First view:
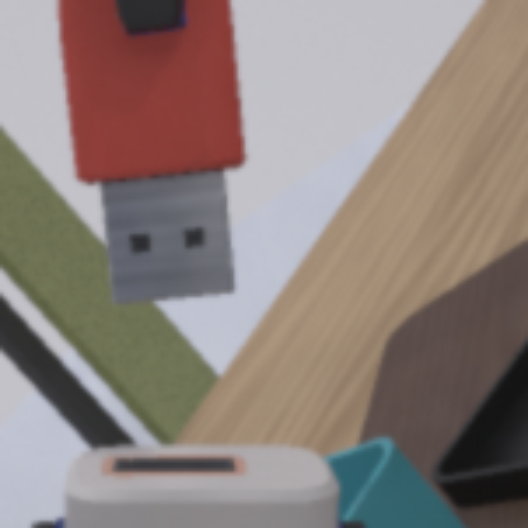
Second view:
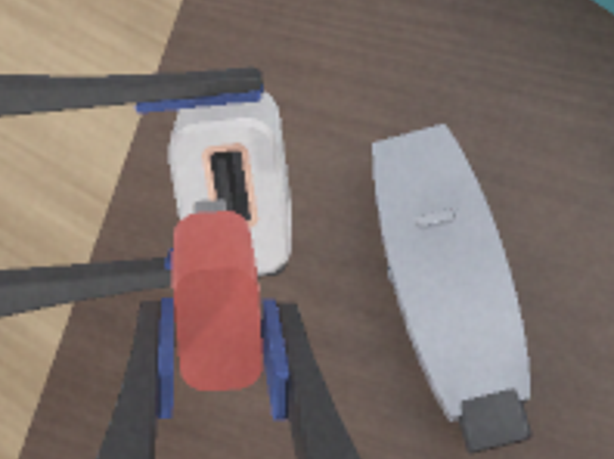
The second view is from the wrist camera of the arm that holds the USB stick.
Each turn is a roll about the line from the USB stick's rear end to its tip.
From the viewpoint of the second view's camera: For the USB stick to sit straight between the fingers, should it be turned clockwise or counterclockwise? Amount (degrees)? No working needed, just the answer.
5° clockwise
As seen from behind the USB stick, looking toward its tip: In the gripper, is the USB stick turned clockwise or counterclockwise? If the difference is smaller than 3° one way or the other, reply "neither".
Counterclockwise
